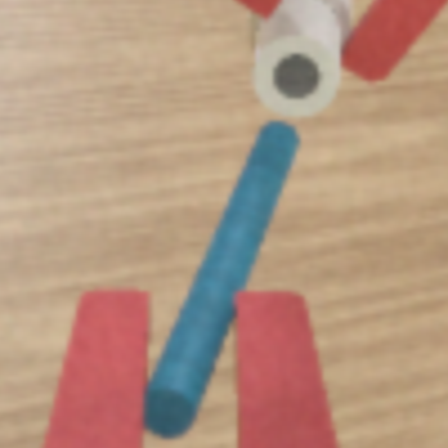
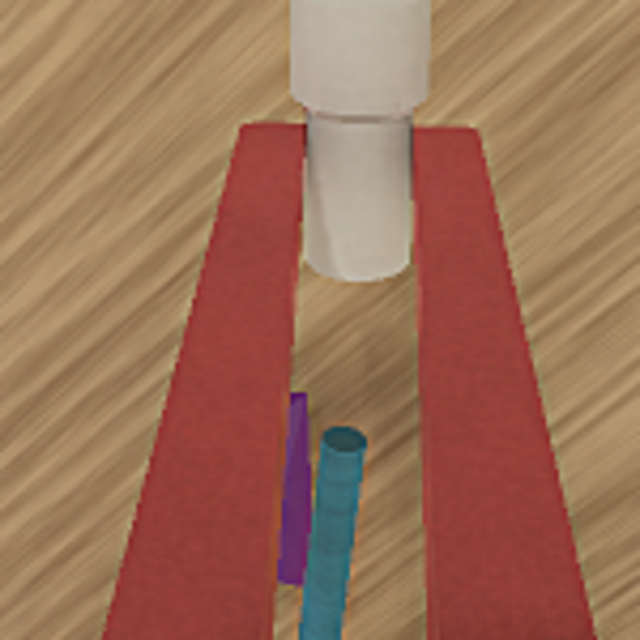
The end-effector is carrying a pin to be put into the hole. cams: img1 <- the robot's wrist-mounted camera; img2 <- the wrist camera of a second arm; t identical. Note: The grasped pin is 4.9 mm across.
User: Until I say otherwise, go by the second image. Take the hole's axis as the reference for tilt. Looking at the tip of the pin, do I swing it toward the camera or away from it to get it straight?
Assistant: Away
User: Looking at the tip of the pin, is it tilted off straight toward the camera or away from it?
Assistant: Toward
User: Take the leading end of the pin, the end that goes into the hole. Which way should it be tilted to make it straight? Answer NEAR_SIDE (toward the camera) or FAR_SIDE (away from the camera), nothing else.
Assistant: FAR_SIDE
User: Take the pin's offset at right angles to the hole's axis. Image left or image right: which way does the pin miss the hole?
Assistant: Image left
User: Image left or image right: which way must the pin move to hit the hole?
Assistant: Image right
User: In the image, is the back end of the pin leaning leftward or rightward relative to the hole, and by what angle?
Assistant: Leftward, 6°
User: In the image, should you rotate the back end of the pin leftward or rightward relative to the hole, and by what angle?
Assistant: Rightward, 6°
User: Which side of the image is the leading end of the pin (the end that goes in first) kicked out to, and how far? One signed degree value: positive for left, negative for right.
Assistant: -6°
